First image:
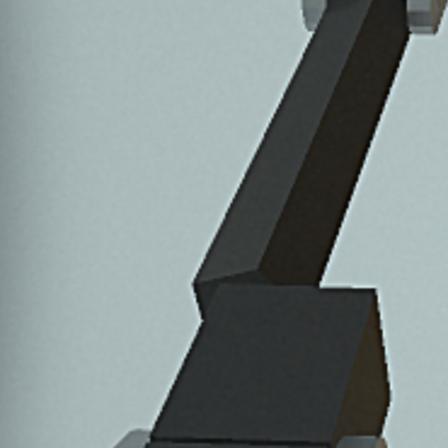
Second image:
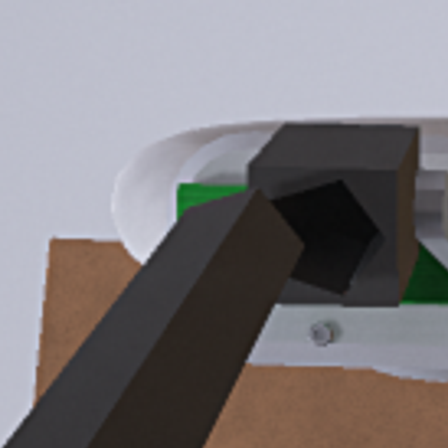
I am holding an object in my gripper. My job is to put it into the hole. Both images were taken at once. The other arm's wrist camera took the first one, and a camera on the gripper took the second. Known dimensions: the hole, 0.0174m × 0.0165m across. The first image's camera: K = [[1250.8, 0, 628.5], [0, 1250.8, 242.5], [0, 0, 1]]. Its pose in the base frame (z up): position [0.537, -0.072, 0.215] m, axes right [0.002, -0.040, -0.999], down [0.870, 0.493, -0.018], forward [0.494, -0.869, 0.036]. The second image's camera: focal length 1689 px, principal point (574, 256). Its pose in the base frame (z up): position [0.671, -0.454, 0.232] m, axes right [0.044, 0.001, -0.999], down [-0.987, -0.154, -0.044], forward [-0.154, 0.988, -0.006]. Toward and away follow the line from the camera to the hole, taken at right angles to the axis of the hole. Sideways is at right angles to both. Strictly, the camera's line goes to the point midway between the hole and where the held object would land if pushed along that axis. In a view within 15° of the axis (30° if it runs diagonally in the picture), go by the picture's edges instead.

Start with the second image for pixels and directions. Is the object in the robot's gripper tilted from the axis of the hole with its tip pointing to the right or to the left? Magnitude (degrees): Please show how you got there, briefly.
Tip at (240, 244)
50 mm back along its center line: (155, 382)
If it were straight, that would be at (147, 369)
The difference has a component of 6.7 px to the right
At about 9.0 px/mm, that's 6.7 / 9.0 = 0.7 mm
Its rear end leans asin(0.7 / 50) = 1° that way, so its tip points to the left
Answer: left, 1°
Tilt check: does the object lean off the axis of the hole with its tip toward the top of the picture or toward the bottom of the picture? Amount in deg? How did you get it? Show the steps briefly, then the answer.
Tip at (240, 244)
50 mm back along its center line: (155, 382)
If it were straight, that would be at (147, 369)
The difference has a component of 13.8 px toward the bottom of the picture
At about 8.52 px/mm, that's 13.8 / 8.52 = 1.6 mm
Its rear end leans asin(1.6 / 50) = 2° that way, so its tip points toward the top of the picture
Answer: up, 2°
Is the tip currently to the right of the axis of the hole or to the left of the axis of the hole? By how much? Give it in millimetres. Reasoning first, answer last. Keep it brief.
Tip at (240, 244), hole at (323, 237)
Gap along the axis ≈ 6.6 mm
Pushed straight in, it lands at (250, 231)
Its miss has a component of 72.6 px to the left
Scale that way ≈ 6.99 px/mm
Offset = 72.6 / 6.99 = 10.4 mm
Answer: left, 10.4 mm
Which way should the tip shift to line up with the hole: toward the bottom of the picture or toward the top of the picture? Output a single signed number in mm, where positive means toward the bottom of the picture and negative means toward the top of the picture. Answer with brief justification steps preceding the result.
Tip at (240, 244), hole at (323, 237)
Gap along the axis ≈ 6.6 mm
Pushed straight in, it lands at (250, 231)
Its miss has a component of 5.6 px toward the top of the picture
Scale that way ≈ 6.76 px/mm
Offset = 5.6 / 6.76 = 0.8 mm
Answer: 0.8
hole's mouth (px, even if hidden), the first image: (308, 342)
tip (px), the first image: (248, 313)
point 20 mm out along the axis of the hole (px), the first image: (338, 255)
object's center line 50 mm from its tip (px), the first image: (328, 122)
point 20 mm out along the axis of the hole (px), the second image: (298, 279)
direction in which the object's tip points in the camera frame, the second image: [0.00, -0.31, 0.95]
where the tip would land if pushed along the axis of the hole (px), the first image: (235, 343)
